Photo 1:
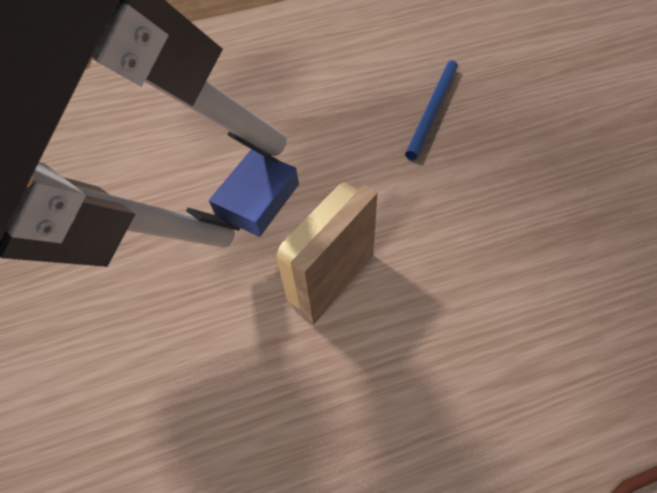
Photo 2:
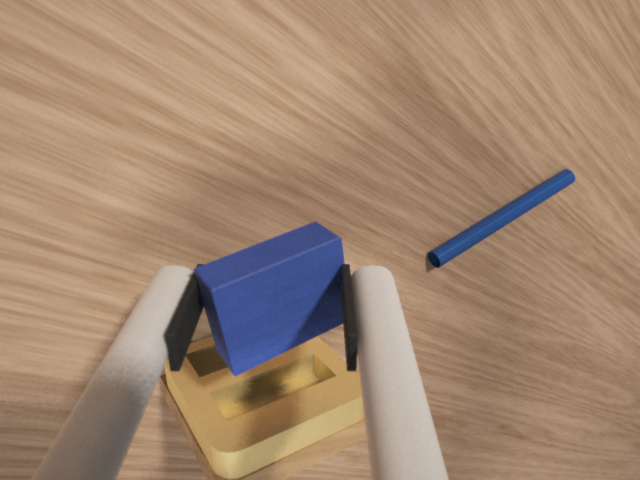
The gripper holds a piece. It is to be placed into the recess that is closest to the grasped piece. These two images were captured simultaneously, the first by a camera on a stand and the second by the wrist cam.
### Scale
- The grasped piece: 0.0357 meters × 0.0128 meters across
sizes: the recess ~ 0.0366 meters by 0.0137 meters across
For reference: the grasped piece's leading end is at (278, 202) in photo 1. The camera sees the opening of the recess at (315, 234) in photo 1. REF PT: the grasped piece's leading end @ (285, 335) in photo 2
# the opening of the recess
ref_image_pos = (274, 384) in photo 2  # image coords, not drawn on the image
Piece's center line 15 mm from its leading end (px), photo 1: (252, 190)
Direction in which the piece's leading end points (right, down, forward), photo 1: [0.87, 0.40, -0.30]
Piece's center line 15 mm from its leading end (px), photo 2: (276, 291)
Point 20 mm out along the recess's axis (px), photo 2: (272, 329)
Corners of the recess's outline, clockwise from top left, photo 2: (209, 392), (313, 353), (336, 375), (227, 421)
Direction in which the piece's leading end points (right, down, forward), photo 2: [0.13, 0.87, 0.48]
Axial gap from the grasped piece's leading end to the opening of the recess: 22.1 mm
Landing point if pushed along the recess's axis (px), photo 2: (287, 398)
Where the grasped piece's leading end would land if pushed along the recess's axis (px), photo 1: (314, 225)
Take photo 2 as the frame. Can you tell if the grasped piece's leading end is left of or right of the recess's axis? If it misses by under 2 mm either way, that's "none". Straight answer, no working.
Right
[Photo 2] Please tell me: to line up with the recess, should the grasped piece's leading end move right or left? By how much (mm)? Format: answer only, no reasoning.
Left, 3.6 mm
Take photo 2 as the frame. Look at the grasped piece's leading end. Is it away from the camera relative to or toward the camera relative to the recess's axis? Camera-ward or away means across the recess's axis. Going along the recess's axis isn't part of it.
Toward
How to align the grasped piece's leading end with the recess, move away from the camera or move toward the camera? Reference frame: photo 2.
Away
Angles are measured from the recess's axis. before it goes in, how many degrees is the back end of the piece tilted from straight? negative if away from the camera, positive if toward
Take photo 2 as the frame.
+4°
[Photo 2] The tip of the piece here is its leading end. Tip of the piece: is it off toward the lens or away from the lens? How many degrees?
Away from the lens, 4°
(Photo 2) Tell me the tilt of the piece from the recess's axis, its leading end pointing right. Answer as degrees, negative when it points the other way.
8
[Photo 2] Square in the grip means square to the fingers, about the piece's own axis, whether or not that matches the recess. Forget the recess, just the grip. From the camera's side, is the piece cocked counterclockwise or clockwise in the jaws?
counterclockwise
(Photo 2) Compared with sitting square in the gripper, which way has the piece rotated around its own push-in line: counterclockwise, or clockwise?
It has rotated counterclockwise, by 31 degrees.
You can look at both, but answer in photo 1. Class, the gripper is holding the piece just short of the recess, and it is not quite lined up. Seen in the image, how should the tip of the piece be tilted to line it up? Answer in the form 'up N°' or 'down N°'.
down 8°
